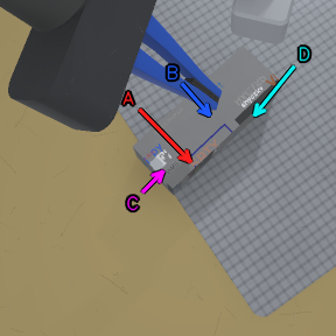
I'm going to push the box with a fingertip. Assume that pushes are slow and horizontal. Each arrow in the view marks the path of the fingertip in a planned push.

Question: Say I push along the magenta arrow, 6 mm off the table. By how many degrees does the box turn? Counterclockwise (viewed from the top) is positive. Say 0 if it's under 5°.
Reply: 0
